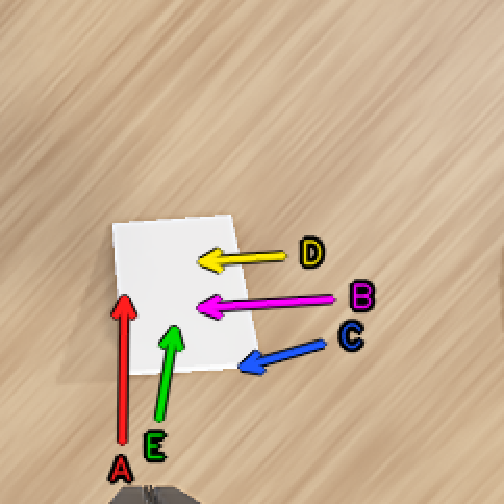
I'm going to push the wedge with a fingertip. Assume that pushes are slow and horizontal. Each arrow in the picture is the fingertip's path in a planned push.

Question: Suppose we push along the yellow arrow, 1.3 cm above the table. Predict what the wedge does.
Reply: It slides, and turns counterclockwise by about 20° (seen from above).

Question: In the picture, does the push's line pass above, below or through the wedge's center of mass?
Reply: Above it

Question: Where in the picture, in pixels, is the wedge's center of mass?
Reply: (180, 308)

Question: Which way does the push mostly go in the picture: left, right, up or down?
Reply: left

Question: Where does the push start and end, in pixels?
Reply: From (282, 255) to (202, 261)
